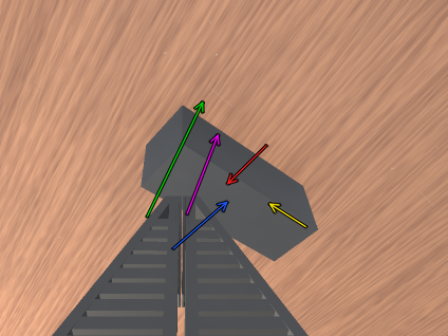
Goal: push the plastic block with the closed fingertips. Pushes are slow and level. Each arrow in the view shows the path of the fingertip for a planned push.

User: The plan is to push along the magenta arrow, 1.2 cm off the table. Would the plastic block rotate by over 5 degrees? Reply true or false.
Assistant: true
